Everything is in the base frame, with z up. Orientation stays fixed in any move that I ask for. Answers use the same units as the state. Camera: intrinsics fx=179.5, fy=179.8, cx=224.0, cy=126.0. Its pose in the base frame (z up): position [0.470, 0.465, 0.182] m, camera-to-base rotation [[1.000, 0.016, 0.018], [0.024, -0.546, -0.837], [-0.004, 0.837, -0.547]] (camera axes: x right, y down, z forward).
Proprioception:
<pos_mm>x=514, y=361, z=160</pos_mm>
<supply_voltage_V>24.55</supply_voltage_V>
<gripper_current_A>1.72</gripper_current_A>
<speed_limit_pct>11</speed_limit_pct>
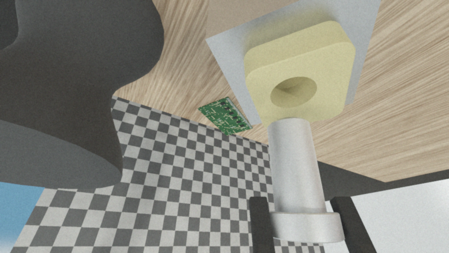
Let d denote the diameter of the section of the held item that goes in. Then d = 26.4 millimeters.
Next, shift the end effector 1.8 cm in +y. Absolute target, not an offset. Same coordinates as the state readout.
x=514, y=379, z=160
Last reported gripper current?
1.72 A
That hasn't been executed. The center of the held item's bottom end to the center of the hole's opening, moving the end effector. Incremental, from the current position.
x=0, y=17, z=-11
